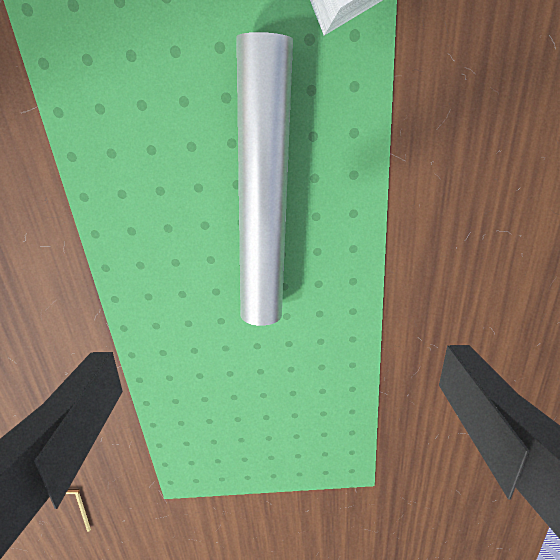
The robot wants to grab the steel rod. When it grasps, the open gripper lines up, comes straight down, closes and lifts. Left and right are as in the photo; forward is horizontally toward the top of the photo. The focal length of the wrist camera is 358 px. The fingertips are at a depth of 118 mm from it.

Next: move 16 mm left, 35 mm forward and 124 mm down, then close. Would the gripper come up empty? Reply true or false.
false

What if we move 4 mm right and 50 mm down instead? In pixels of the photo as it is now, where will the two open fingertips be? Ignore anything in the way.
(170, 301) and (405, 297)

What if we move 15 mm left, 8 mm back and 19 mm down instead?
(103, 357) and (380, 351)

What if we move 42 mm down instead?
(156, 310) and (401, 305)

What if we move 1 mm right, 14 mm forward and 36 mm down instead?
(149, 286) and (413, 281)
